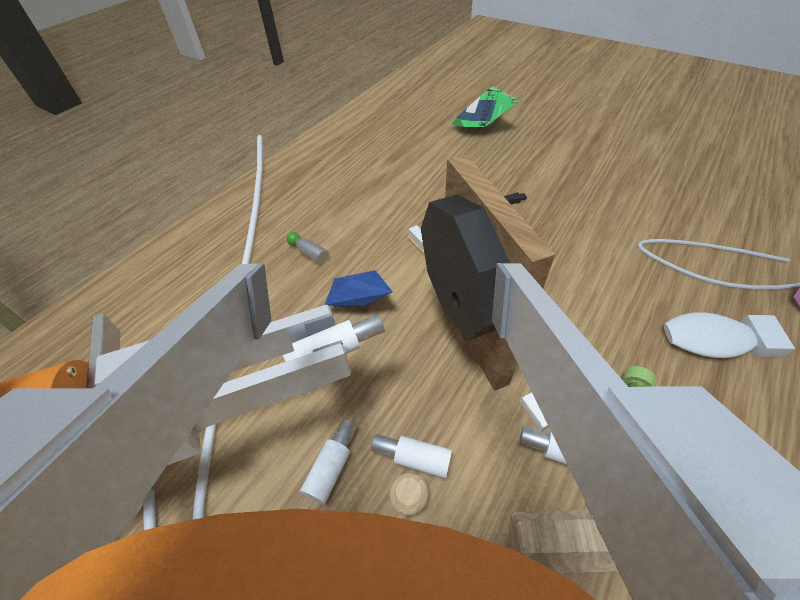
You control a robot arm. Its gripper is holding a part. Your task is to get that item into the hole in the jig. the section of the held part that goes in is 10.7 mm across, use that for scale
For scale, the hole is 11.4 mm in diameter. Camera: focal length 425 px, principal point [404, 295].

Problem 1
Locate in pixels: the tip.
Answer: [381, 322]
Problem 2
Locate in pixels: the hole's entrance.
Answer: [455, 300]
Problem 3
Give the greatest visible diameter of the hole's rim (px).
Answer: 19
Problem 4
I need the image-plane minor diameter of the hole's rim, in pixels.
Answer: 6
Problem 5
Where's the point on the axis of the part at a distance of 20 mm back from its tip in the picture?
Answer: [347, 336]
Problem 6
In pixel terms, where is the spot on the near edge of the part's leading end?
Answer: [382, 322]
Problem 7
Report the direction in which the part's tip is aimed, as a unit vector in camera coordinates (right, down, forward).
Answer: [0.91, -0.37, 0.19]
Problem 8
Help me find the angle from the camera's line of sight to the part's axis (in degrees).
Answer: 83.2
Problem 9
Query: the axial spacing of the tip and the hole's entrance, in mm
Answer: 48.4
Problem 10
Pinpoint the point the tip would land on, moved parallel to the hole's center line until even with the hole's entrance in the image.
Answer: [459, 296]
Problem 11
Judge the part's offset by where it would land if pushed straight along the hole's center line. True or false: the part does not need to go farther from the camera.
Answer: False
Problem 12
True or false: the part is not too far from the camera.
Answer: True
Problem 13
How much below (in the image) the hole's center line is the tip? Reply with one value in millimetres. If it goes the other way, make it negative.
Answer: -1.9
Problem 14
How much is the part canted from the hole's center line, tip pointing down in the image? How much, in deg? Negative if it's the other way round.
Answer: -4.1
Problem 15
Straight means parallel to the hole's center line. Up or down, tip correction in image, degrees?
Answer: Down 4.1°
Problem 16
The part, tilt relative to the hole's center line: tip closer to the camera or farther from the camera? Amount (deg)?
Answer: 1.5 degrees closer
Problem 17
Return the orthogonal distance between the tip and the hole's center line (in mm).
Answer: 9.6
